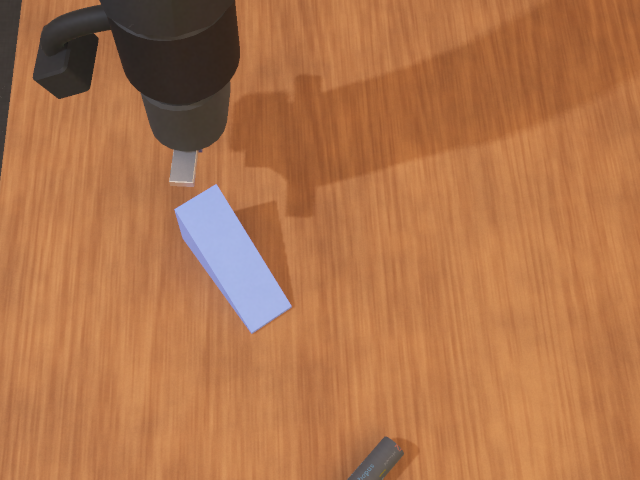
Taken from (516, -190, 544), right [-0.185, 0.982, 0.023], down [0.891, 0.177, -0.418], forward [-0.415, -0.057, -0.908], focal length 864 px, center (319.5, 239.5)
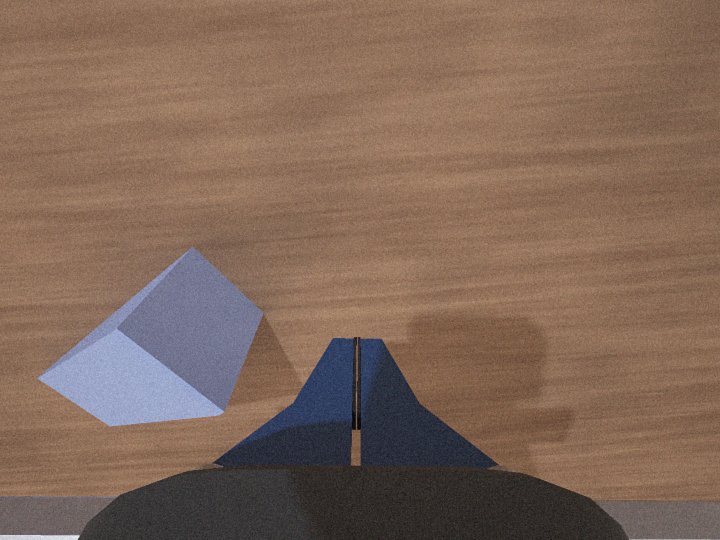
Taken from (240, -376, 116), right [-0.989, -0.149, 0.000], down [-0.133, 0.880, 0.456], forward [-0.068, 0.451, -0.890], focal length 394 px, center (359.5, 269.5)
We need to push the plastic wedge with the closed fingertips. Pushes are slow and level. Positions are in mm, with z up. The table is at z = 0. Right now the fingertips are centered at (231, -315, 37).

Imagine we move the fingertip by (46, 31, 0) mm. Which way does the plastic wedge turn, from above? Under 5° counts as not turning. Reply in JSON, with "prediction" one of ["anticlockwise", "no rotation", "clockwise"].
{"prediction": "clockwise"}

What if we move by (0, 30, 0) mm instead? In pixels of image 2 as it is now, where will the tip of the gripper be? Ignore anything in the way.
(341, 429)

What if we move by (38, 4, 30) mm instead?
(140, 442)
